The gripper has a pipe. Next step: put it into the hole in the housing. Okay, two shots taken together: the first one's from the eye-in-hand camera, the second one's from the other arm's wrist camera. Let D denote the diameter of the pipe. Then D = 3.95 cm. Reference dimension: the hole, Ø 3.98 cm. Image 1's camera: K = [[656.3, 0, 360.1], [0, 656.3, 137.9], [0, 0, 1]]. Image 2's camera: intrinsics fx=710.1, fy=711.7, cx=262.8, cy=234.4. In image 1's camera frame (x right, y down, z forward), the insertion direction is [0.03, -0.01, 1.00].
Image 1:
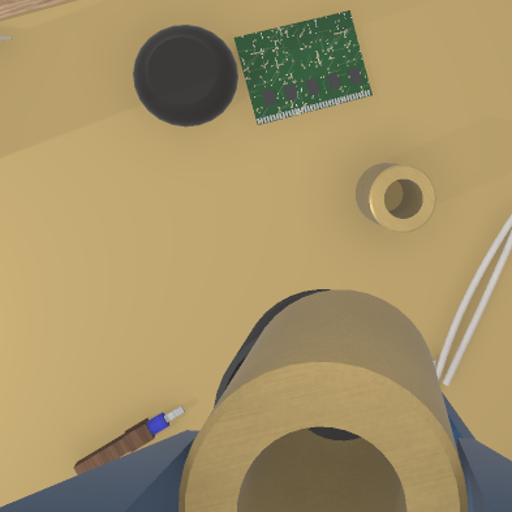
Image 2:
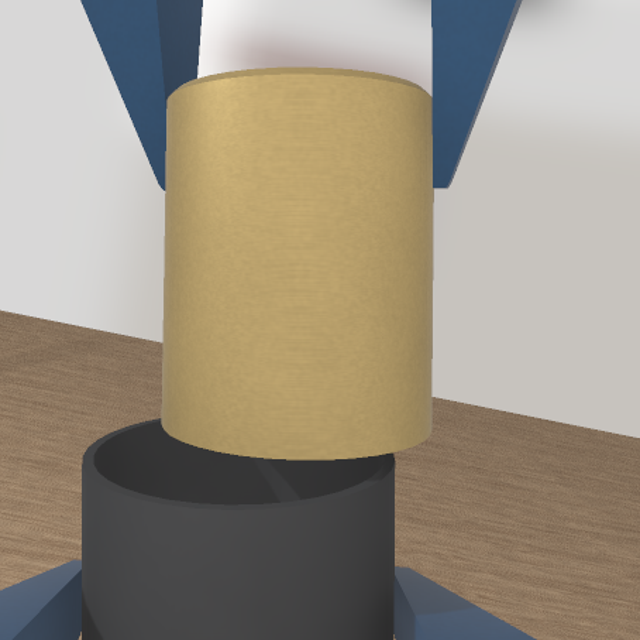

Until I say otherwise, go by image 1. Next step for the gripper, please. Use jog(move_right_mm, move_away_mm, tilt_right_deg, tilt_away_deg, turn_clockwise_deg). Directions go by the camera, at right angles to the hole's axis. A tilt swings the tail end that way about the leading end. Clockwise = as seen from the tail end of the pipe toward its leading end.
jog(-4.3, 9.5, 0, 2, 0)
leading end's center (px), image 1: [341, 385]
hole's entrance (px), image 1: [313, 421]
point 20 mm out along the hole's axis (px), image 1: [302, 469]
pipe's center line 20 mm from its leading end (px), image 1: [334, 425]
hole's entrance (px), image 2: [239, 449]
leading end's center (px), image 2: [295, 420]
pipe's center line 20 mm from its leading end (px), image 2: [297, 285]
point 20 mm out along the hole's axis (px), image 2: [240, 306]
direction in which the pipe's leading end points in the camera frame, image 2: [-0.01, 1.00, -0.02]
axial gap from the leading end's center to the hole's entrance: 2.3 mm
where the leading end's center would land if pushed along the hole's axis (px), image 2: [295, 436]
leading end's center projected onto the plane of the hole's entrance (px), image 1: [341, 380]
